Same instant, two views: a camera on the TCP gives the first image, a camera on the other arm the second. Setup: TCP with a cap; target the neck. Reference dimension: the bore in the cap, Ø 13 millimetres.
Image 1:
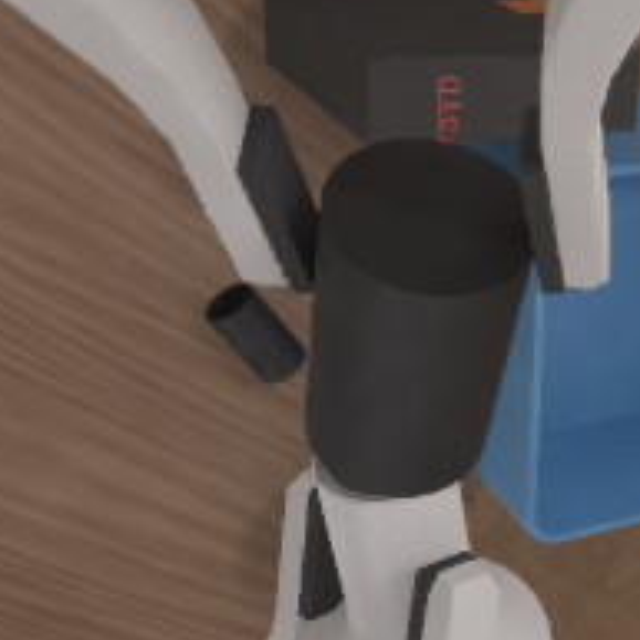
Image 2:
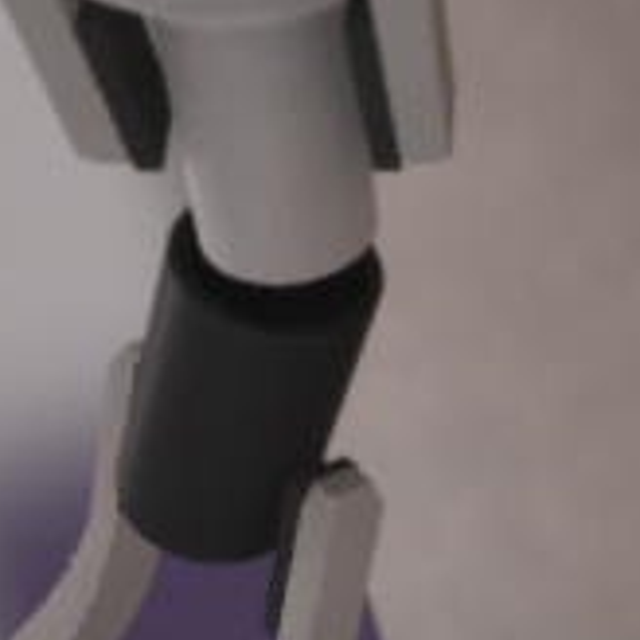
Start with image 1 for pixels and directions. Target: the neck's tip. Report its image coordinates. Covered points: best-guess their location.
[383, 455]
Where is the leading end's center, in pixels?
[397, 424]
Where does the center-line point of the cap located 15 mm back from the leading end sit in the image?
[415, 314]
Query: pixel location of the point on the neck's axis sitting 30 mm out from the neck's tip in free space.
[323, 158]
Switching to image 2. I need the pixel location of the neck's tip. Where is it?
[290, 227]
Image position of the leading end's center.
[278, 258]
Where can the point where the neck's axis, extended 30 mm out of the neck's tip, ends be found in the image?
[336, 511]
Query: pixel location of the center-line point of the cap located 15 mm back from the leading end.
[239, 394]
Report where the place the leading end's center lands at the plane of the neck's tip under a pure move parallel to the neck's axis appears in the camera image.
[271, 217]
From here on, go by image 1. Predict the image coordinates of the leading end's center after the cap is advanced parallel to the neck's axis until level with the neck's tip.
[403, 456]
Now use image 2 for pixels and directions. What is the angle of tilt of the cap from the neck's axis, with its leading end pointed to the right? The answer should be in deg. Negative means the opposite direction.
+18
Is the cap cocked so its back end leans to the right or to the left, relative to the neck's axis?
left
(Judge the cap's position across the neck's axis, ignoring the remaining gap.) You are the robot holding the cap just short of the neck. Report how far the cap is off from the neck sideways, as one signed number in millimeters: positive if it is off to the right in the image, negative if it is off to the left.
-1.1 mm
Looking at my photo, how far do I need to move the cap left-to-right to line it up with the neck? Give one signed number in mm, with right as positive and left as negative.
+1.1 mm
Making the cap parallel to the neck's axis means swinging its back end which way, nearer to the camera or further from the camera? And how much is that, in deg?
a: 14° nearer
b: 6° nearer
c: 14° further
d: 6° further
b
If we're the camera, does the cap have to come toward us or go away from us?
toward us
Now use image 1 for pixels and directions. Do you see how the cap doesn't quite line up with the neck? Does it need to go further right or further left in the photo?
It needs to go further left.
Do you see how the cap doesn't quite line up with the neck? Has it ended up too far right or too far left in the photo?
It's ended up too far right.
